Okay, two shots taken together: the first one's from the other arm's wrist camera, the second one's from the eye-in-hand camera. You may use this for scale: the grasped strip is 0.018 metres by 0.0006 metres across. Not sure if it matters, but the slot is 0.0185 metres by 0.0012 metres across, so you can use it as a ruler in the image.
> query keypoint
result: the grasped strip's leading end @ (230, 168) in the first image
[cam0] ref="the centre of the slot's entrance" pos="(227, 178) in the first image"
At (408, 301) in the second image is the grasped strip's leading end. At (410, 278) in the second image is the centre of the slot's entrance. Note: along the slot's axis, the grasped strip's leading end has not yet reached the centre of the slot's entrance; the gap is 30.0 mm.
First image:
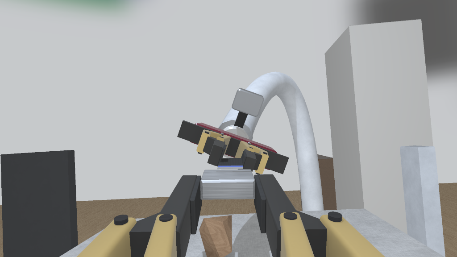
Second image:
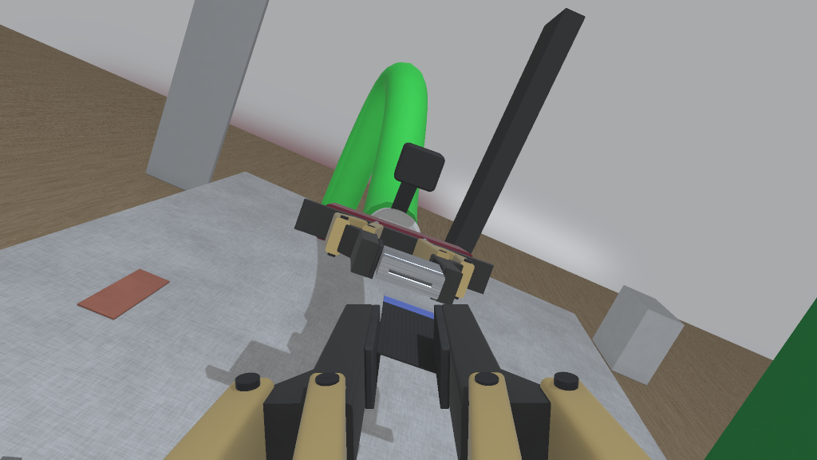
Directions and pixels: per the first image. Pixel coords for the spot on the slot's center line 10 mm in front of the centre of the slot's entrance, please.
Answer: (227, 174)
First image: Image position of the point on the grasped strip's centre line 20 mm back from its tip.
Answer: (230, 163)
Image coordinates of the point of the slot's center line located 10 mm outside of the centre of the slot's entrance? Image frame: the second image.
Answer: (411, 284)
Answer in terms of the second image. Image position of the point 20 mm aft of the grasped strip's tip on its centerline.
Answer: (408, 322)
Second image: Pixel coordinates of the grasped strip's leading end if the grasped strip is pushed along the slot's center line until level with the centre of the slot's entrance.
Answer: (405, 278)
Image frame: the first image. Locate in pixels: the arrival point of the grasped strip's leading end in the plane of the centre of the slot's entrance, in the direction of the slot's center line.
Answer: (230, 179)
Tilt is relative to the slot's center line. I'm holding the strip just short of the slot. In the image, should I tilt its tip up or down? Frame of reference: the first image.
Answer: Down
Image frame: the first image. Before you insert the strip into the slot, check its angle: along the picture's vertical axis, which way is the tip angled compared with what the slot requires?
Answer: Up
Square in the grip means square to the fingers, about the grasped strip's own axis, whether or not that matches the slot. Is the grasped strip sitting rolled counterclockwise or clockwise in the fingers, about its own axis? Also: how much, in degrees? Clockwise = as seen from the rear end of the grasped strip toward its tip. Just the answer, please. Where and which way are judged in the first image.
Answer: 20.4° clockwise
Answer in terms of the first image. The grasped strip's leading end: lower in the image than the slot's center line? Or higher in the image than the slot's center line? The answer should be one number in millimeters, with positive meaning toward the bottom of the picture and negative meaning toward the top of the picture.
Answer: 0.9
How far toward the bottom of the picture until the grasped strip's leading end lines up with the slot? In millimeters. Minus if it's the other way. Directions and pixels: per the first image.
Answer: -0.9
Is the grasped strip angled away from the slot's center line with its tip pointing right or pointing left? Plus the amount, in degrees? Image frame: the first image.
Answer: 1.6° left
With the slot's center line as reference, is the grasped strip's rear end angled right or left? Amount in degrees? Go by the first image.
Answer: 1.6° right
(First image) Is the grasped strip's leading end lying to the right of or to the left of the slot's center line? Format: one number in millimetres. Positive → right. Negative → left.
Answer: 1.8
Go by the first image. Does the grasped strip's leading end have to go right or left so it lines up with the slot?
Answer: Left
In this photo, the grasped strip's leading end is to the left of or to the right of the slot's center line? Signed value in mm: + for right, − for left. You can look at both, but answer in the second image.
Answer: -2.1
